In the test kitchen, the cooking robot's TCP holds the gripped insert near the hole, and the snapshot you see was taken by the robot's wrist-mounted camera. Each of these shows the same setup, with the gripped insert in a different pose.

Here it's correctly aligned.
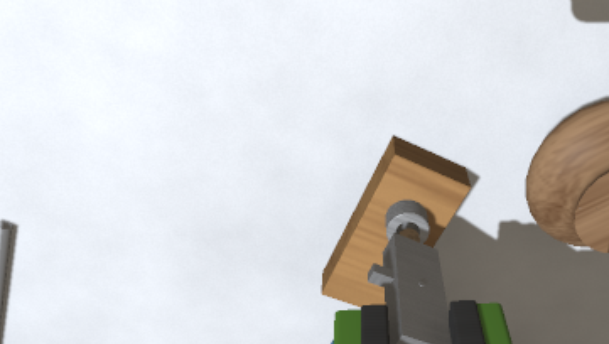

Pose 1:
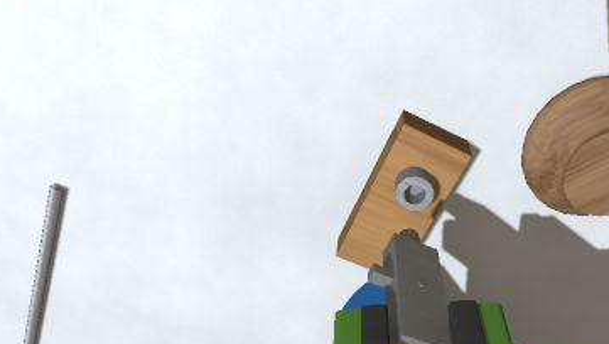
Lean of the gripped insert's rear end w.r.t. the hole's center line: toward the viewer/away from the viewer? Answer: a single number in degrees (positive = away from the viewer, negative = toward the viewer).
2.5
